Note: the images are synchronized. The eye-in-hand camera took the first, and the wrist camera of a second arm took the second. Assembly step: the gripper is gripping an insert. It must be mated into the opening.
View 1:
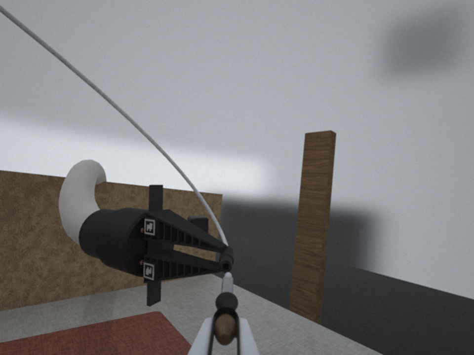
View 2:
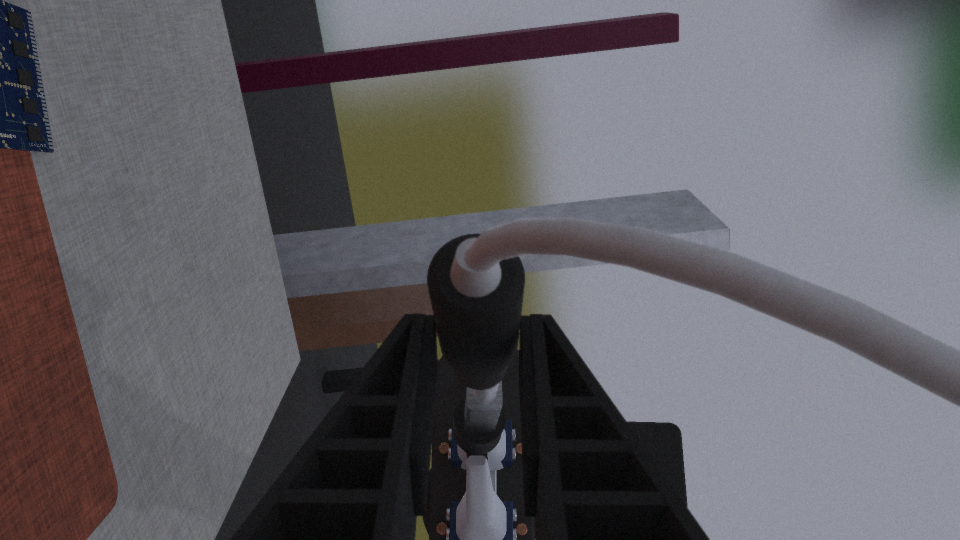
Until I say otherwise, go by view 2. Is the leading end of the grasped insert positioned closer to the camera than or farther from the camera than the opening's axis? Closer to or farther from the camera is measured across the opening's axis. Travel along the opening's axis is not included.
Farther

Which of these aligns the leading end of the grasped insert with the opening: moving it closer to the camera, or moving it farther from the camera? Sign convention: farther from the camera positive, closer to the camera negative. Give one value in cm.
-0.2

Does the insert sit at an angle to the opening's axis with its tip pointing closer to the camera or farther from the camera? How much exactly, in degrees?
0°

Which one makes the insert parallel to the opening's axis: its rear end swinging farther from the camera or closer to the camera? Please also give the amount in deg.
0°

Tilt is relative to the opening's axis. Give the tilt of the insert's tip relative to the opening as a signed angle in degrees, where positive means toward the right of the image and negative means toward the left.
+3°
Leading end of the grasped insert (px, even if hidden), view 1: [228, 275]
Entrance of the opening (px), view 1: [225, 266]
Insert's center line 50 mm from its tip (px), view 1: [226, 315]
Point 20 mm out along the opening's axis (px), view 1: [224, 275]
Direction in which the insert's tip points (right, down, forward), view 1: [-0.01, -0.05, 1.00]
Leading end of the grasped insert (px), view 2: [487, 380]
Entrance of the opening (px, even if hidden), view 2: [480, 362]
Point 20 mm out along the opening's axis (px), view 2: [481, 389]
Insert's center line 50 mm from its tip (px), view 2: [478, 427]
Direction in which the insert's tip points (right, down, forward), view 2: [0.04, -0.40, -0.92]
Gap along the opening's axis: 2.2 cm
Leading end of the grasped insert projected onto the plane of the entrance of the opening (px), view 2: [486, 349]
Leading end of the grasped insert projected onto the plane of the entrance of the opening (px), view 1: [228, 265]

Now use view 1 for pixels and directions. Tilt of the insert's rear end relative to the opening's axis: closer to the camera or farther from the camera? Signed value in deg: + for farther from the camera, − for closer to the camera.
3

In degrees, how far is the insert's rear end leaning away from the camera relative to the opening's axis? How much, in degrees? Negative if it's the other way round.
3

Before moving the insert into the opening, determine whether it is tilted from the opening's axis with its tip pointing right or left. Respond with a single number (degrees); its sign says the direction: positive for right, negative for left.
0
